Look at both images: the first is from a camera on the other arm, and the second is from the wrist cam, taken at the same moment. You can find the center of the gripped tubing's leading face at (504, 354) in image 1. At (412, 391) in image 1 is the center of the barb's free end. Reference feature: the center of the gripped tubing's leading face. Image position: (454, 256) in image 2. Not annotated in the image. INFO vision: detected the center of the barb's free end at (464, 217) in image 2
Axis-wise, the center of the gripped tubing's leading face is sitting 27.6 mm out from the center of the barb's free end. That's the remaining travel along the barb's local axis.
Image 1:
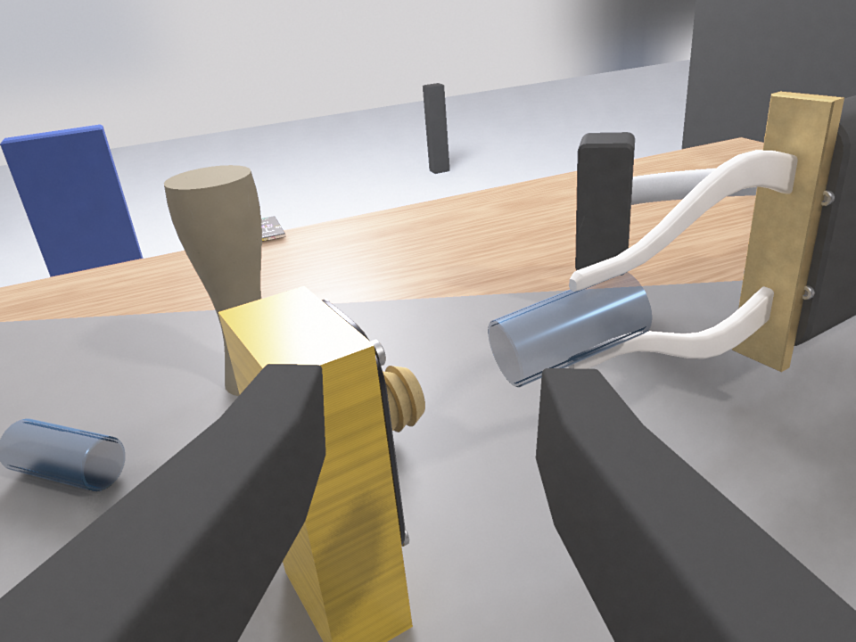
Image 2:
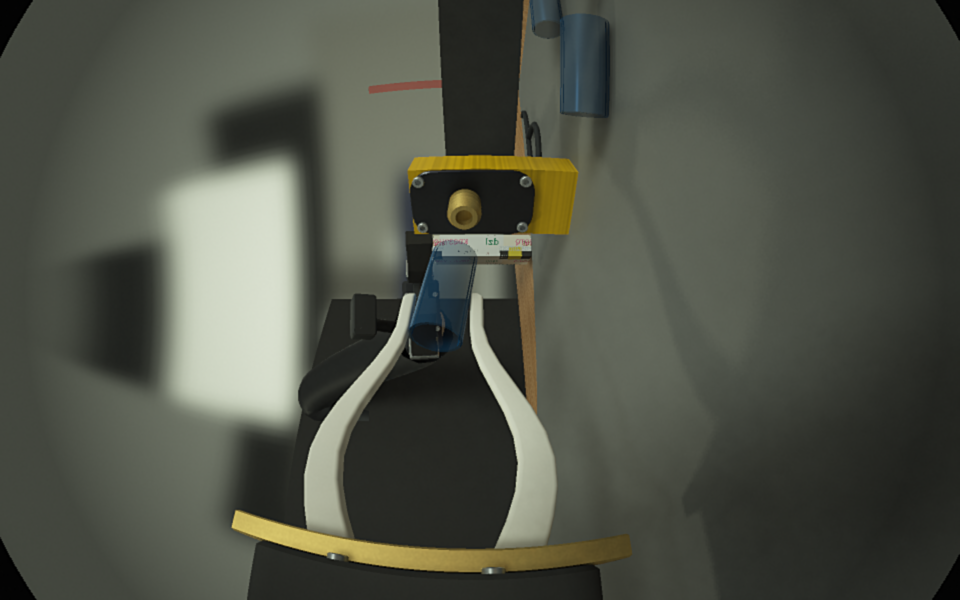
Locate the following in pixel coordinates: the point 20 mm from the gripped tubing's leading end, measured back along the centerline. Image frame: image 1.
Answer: (565, 328)
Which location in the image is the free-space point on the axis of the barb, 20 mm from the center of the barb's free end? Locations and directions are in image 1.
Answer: (473, 366)
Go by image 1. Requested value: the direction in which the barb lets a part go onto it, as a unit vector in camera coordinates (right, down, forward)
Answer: [-0.85, 0.31, -0.43]
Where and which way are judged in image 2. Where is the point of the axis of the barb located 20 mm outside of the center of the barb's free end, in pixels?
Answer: (462, 238)
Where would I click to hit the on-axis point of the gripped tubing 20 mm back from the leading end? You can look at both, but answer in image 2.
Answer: (446, 291)
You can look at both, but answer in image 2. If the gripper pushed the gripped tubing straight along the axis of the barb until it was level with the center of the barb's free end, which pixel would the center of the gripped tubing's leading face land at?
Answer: (458, 225)
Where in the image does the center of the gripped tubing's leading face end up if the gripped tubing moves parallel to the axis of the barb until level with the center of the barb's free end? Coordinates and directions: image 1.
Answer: (419, 388)
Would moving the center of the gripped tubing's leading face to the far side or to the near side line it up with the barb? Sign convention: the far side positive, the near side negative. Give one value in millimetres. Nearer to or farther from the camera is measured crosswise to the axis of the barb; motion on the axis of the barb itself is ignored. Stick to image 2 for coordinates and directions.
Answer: -4.8
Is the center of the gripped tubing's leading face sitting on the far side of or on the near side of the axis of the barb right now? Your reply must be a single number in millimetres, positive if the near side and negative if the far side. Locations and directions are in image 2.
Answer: -4.8
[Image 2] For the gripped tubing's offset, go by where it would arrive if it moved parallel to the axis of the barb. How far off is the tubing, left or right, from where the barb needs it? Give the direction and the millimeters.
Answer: 2.6 mm left
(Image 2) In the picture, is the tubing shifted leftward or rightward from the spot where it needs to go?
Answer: It's shifted leftward.
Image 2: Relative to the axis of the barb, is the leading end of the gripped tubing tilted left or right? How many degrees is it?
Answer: 6° right
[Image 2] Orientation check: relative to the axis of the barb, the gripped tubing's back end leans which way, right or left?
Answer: left
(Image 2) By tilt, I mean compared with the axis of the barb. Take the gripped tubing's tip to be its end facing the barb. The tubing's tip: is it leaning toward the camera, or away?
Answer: toward
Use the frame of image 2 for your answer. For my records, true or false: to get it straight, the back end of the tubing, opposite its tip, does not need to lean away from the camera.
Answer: True
